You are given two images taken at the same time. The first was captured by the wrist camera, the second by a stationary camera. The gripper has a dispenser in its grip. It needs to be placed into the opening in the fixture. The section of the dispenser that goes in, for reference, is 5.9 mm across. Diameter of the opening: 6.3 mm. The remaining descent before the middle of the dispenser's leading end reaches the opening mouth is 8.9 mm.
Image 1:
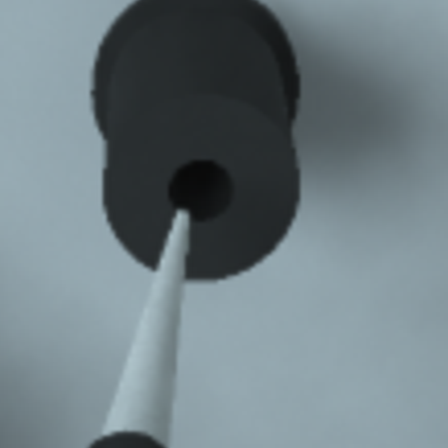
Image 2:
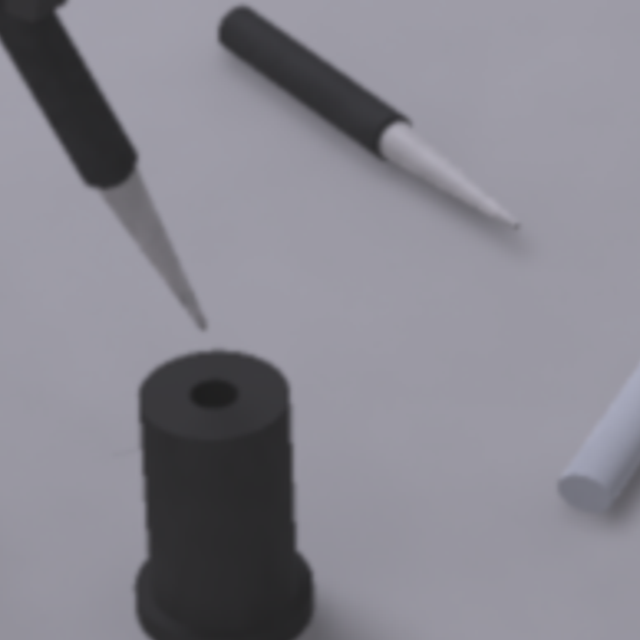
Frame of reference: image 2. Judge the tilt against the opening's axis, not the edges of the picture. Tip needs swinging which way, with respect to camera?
Toward the camera.

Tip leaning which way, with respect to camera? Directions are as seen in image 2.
Away from the camera.

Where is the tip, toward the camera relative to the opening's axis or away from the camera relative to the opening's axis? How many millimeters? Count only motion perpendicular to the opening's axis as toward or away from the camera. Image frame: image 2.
Away, 2 mm

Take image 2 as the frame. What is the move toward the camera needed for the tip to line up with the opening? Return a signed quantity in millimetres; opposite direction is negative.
+2

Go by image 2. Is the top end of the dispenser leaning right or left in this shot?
Left.

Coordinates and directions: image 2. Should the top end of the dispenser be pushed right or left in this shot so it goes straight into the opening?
Right.
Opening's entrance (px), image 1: (201, 190)
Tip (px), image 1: (182, 216)
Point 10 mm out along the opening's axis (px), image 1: (203, 229)
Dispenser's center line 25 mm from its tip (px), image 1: (141, 416)
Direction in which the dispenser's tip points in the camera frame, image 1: [0.18, -0.77, 0.61]
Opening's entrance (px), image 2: (214, 394)
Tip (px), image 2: (204, 327)
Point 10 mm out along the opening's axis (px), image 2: (210, 329)
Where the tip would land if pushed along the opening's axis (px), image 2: (207, 385)
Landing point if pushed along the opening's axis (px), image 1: (181, 181)

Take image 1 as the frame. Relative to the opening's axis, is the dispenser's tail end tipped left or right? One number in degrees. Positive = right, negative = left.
-10
